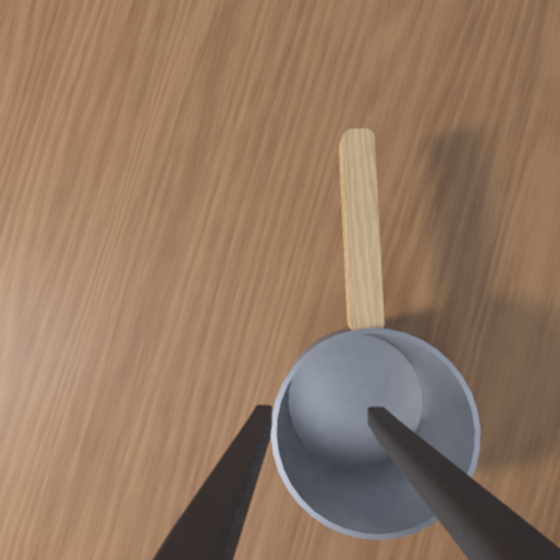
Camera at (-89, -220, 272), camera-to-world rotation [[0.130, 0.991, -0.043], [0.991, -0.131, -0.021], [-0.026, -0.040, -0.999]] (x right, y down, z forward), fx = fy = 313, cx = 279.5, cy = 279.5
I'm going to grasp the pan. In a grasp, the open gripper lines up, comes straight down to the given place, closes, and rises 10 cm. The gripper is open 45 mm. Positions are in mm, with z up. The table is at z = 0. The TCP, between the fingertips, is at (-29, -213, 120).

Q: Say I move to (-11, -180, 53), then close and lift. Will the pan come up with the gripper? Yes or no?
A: No

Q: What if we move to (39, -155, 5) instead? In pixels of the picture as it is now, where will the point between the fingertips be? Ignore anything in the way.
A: (386, 434)

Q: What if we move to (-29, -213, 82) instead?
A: (313, 390)

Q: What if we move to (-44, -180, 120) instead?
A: (383, 375)

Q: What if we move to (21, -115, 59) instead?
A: (468, 437)

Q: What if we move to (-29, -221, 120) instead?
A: (301, 418)

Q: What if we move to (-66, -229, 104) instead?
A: (276, 336)

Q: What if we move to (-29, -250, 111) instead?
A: (245, 417)

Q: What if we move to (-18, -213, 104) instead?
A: (319, 425)
